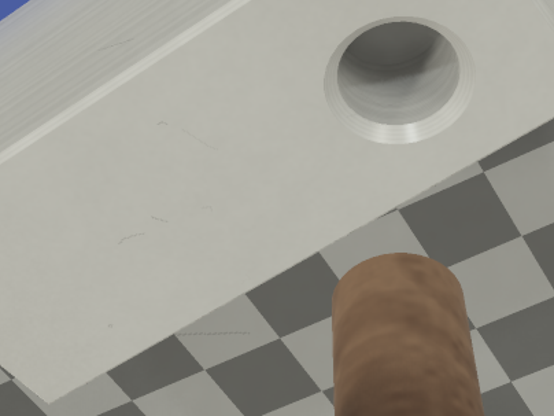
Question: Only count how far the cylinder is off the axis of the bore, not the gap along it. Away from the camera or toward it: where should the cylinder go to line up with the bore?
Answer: Toward it
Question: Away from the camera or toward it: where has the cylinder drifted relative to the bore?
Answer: Away from it
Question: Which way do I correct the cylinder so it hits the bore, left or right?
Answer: right
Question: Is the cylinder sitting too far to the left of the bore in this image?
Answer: Yes
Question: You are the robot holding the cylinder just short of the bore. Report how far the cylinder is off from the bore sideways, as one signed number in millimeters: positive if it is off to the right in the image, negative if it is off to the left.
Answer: -3.2 mm
